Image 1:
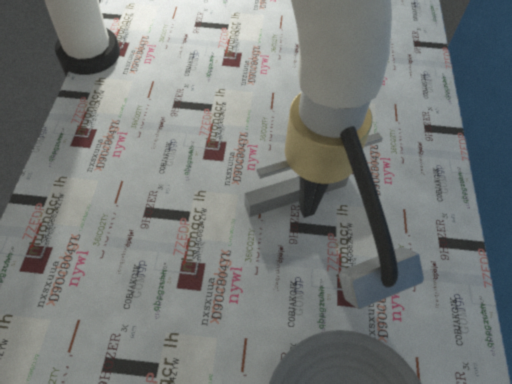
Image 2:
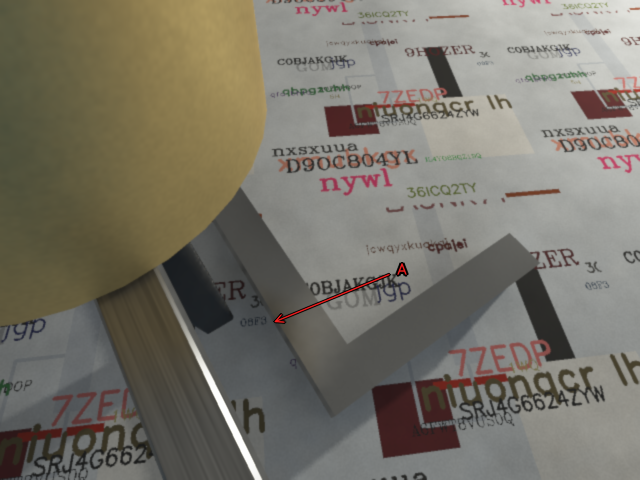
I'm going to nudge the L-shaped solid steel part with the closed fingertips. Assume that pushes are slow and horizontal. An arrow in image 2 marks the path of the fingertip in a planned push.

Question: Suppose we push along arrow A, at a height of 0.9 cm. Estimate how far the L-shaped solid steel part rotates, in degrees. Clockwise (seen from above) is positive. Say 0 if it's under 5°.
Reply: 0

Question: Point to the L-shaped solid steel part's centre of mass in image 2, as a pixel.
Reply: (339, 290)
